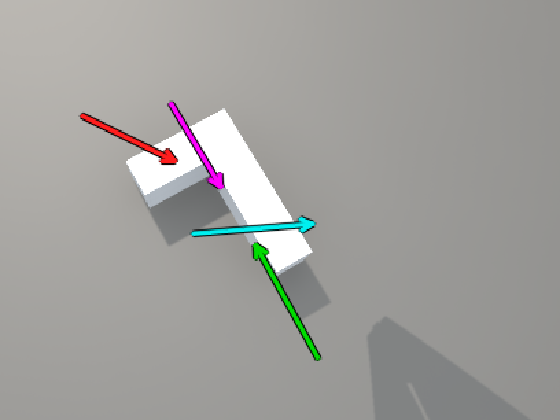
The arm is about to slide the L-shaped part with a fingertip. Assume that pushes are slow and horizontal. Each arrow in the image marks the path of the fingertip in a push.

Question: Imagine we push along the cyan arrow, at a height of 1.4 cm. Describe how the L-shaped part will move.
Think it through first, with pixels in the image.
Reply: The push goes from (193, 233) to (312, 223).
In the image, it goes mostly right.
The center of mass is at (224, 187).
The push's line passes below the center of mass.
Pushing right, below the center of mass, turns it counterclockwise.
Answer: It slides, and turns counterclockwise by about 35° (seen from above).
